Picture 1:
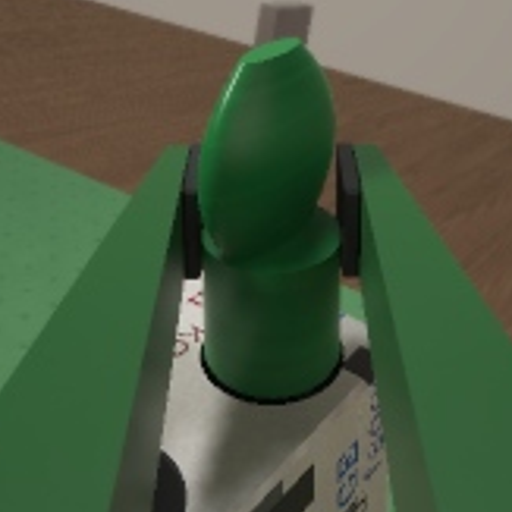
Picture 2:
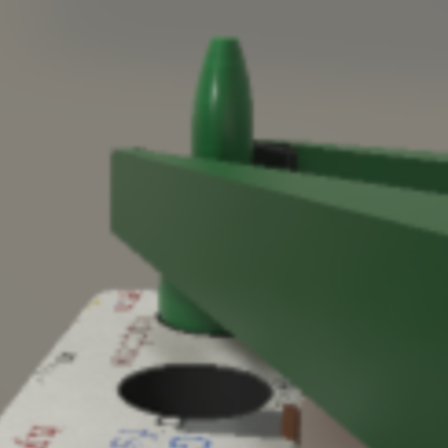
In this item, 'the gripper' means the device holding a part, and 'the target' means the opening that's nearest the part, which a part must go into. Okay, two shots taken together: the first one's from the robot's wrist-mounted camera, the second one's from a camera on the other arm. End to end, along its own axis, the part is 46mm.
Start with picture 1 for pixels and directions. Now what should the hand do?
It's lined up and straight, so push it straight in.
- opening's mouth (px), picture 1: (272, 351)
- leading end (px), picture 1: (272, 350)
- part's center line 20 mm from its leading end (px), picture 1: (271, 224)
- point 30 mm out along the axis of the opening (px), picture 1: (271, 159)
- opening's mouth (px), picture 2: (218, 317)
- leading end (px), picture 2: (218, 316)
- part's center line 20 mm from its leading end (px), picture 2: (221, 198)
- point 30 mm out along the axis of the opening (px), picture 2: (222, 138)
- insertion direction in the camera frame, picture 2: [-0.02, 0.99, 0.16]
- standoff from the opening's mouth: 0.1 mm
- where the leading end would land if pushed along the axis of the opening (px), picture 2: (218, 317)
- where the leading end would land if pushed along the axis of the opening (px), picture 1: (272, 351)
